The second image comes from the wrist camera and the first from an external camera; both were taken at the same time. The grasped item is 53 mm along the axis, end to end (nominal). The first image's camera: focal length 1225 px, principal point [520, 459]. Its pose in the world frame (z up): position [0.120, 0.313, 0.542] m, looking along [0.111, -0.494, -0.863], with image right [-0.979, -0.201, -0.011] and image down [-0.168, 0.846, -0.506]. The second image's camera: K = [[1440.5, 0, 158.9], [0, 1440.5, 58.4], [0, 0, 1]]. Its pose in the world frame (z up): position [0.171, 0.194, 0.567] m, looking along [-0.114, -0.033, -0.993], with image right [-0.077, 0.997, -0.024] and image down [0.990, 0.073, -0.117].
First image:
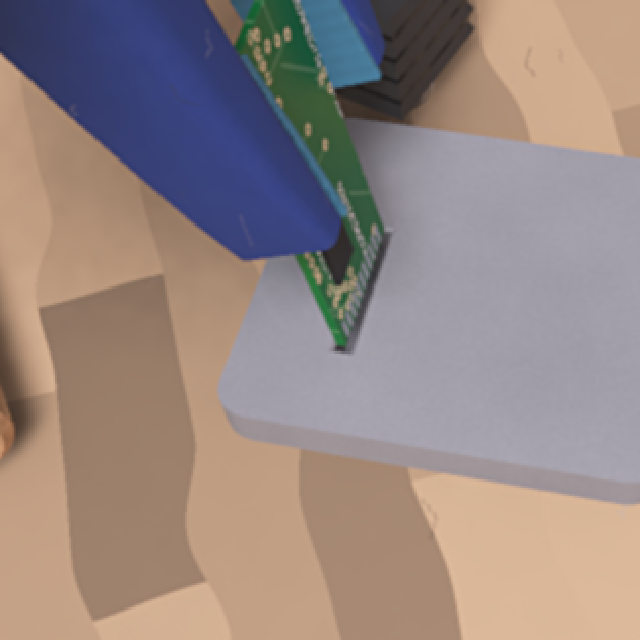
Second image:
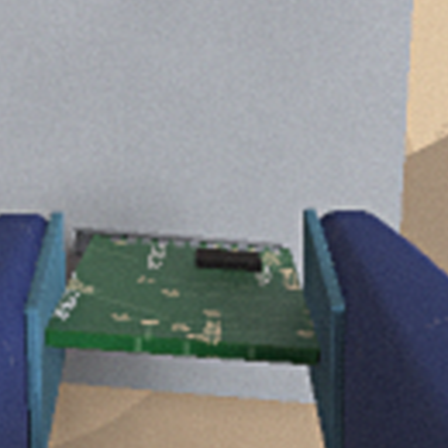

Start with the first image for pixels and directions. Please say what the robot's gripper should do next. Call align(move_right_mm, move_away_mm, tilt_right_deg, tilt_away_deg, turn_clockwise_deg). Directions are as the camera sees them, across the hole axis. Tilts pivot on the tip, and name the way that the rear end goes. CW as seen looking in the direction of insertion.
align(0.3, 2.0, 8, -4, 0)
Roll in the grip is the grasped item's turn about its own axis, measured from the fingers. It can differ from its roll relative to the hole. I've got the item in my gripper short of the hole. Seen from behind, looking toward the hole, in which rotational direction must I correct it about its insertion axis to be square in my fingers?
Counter-clockwise
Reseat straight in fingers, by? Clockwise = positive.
-4°
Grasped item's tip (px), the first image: [361, 286]
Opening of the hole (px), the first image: [363, 287]
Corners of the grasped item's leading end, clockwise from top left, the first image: [376, 229], [385, 229], [346, 346], [337, 346]
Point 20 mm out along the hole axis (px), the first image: [347, 206]
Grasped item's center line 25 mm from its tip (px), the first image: [316, 177]
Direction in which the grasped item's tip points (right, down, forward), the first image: [0.16, 0.53, 0.83]
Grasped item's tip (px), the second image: [191, 247]
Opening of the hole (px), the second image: [175, 250]
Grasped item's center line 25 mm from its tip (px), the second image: [187, 286]
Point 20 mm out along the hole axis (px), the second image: [173, 253]
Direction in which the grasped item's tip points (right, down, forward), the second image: [0.04, -0.04, 1.00]
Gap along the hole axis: 2.9 mm
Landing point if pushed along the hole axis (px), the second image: [191, 247]
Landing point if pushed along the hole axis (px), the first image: [364, 297]
